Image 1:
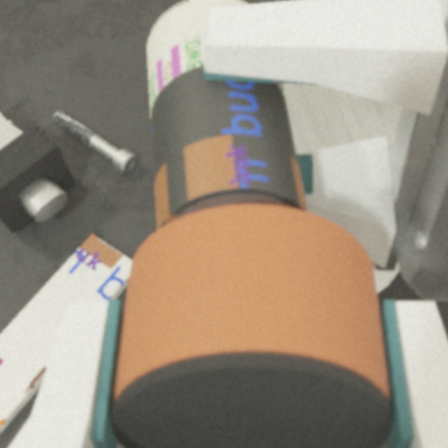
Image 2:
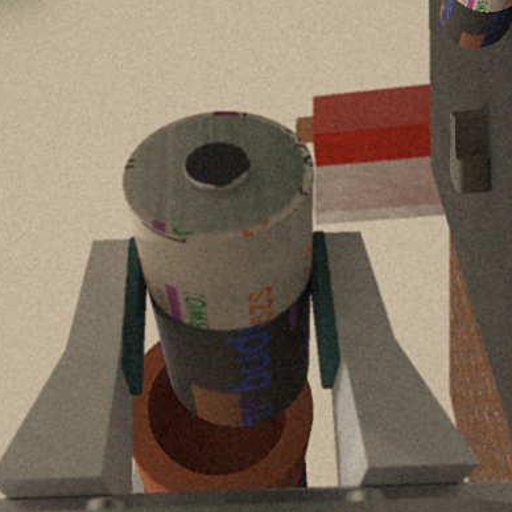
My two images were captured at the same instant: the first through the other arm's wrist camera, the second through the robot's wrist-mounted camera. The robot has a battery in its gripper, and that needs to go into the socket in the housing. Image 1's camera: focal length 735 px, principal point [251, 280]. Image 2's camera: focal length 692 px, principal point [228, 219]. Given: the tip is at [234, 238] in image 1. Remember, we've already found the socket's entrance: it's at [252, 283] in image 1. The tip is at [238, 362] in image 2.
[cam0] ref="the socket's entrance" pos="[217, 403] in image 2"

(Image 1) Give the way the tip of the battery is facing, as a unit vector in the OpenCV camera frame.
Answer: [0.11, 0.84, -0.54]
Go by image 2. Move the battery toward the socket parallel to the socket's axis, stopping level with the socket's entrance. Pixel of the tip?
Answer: [238, 389]
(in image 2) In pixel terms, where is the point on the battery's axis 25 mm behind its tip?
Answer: [231, 297]
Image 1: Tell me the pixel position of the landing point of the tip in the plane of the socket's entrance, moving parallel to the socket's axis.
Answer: [233, 298]
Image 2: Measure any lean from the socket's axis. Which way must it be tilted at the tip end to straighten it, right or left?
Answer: left
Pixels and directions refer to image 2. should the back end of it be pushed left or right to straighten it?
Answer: right
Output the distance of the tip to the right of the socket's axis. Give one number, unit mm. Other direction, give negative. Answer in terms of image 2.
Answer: 5.4
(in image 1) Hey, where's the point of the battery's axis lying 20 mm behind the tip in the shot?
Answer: [226, 168]
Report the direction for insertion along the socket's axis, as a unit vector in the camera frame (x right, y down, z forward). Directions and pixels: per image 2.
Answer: [0.02, 0.61, 0.80]
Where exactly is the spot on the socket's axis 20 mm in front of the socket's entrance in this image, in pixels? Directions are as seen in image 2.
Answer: [215, 368]
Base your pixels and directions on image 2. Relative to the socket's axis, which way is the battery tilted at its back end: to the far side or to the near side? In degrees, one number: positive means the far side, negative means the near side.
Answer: 7
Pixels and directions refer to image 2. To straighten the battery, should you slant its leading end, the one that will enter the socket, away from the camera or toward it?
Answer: away
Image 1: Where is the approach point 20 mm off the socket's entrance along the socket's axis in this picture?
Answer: [252, 207]
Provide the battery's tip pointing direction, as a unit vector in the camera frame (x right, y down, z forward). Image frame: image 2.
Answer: [0.07, 0.69, 0.72]
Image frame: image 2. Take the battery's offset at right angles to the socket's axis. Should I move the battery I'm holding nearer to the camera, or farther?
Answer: I should move it nearer.
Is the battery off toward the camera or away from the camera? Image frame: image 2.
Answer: away from the camera
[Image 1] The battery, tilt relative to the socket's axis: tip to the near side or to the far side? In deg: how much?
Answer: 3 degrees to the far side
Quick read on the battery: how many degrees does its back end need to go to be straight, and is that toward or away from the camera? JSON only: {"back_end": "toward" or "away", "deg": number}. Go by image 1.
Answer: {"back_end": "away", "deg": 3}
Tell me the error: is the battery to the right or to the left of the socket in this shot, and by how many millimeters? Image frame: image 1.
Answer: To the left, 3.6 millimeters
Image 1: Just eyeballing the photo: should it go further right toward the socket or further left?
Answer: It should go further right.
